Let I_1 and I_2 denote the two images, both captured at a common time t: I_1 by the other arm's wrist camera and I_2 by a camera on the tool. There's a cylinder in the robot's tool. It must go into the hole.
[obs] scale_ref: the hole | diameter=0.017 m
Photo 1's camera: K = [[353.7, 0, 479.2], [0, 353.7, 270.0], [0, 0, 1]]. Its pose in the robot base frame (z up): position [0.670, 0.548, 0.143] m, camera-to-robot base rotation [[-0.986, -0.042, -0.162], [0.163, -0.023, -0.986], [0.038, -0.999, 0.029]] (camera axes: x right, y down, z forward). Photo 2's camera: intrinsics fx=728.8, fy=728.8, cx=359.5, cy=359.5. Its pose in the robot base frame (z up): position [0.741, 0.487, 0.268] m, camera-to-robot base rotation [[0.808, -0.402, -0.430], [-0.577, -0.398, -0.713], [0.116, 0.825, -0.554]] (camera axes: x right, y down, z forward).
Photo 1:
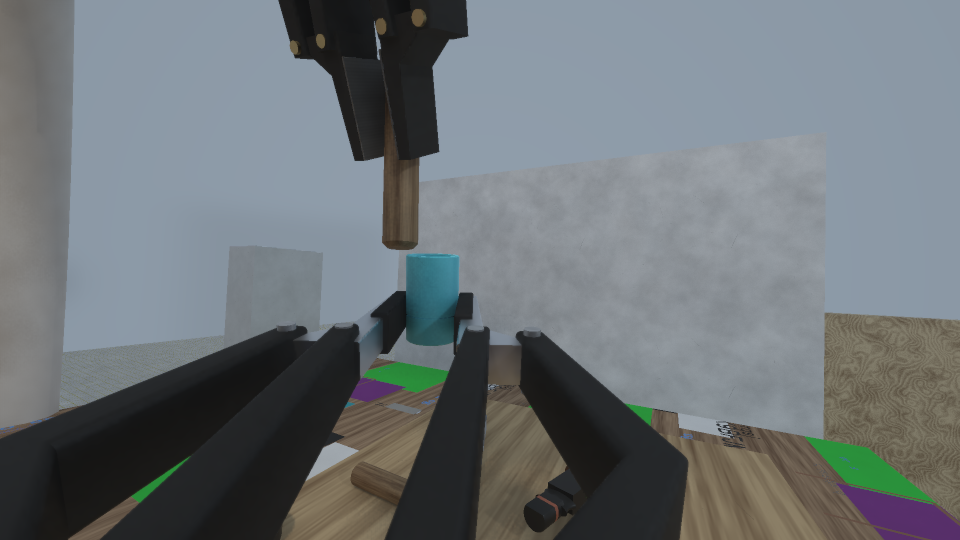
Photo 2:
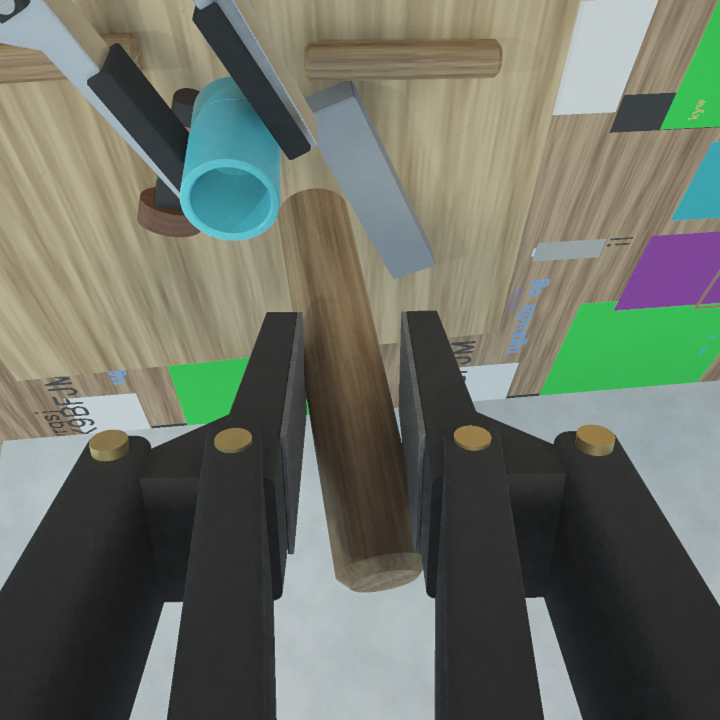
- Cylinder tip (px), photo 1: [400, 248]
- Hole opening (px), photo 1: [433, 254]
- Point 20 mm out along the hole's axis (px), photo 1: [433, 204]
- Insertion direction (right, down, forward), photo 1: [-0.03, 0.99, 0.10]
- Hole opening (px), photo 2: [230, 203]
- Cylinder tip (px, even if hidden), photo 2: [311, 207]
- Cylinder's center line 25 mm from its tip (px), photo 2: [329, 301]
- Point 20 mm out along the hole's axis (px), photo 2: [225, 266]
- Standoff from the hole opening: 2.0 mm
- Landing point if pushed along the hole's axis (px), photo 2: [311, 201]
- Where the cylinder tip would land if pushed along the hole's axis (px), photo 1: [400, 252]
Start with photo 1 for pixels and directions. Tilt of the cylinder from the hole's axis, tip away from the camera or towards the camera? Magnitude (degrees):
11° towards
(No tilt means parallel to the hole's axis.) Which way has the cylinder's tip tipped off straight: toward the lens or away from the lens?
Toward the lens, by 11°.
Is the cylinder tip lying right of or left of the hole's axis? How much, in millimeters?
13.3 mm left
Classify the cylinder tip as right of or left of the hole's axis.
Left
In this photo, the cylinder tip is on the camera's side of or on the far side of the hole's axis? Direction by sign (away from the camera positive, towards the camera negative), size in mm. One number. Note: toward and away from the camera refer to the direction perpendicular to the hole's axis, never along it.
10.7
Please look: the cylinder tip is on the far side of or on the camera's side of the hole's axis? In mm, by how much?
10.7 mm to the far side
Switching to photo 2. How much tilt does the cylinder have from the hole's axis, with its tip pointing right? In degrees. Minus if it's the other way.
-7
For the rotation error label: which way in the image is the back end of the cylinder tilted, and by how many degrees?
Right, 7°
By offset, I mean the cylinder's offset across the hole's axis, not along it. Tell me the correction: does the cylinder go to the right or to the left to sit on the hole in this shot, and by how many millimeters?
To the left, 17.0 millimeters
